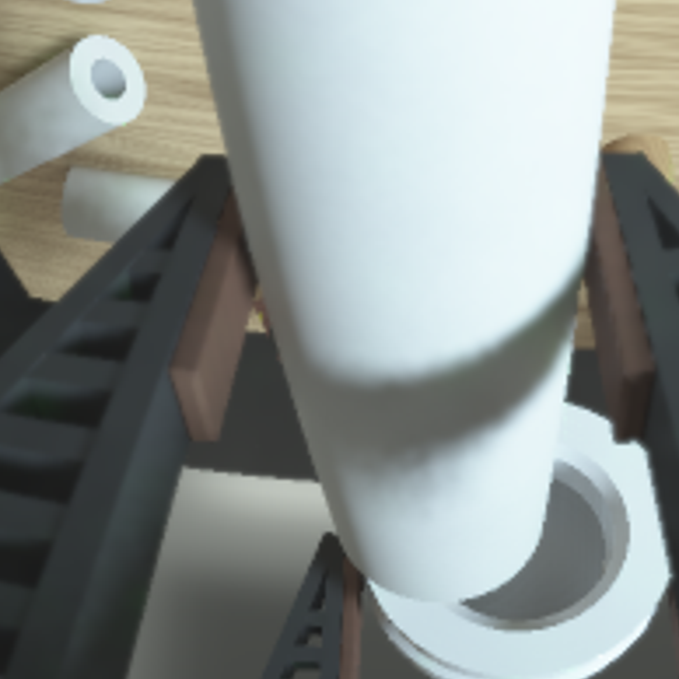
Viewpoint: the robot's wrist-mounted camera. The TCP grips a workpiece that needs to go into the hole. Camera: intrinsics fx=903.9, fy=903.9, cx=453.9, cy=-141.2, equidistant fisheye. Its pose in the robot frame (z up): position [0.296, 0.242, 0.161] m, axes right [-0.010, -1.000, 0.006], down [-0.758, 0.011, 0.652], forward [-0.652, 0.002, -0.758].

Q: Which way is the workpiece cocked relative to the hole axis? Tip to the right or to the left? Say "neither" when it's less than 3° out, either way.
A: neither
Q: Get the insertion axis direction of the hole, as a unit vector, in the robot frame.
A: [-0.99, 0.00, 0.13]
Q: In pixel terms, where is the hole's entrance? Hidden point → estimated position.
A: (519,531)
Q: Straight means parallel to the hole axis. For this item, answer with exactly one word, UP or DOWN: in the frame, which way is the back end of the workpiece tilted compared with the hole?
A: UP
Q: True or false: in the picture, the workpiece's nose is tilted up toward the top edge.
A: False
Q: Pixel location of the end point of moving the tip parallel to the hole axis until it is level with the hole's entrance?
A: (441,531)
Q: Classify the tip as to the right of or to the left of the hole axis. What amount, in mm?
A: left, 11.3 mm
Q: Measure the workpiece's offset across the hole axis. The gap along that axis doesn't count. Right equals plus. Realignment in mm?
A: 11.3 mm
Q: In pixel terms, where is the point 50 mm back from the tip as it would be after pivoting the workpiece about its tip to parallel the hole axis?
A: (423,367)
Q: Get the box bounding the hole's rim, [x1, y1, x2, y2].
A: [423, 448, 615, 618]
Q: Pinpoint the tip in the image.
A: (439,510)
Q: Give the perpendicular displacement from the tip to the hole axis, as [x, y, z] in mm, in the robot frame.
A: [0.1, -11.3, 0.2]
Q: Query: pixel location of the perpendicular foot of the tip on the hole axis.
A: (524,510)
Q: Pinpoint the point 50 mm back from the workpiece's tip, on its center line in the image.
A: (424,311)
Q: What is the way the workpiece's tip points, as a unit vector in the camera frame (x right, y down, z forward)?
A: [0.02, 0.90, 0.45]
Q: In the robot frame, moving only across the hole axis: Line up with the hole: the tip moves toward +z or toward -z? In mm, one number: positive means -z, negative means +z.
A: -0.2
